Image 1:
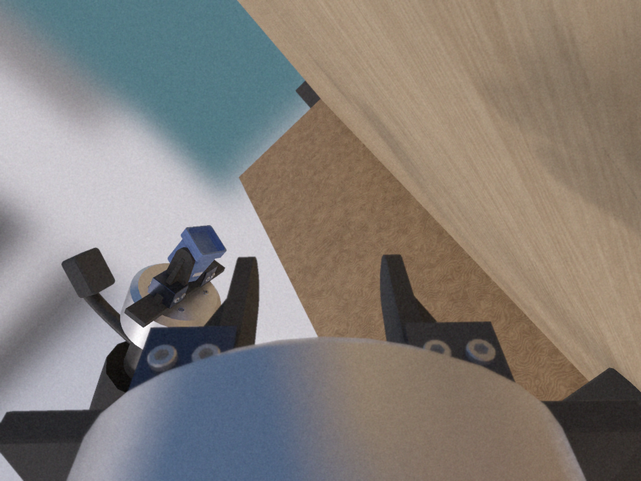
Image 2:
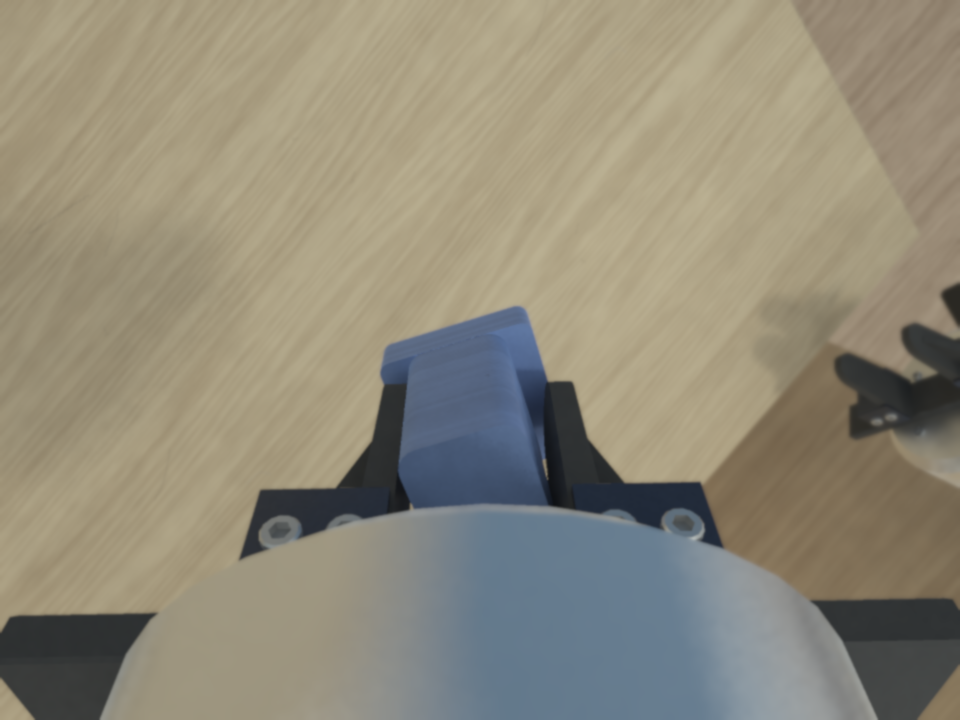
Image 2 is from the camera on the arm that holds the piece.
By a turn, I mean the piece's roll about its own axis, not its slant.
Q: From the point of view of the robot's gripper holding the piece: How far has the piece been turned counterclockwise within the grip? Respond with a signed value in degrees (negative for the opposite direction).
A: 17
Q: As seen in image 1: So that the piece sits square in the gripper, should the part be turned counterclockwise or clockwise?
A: counterclockwise
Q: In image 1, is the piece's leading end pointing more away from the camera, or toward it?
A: toward
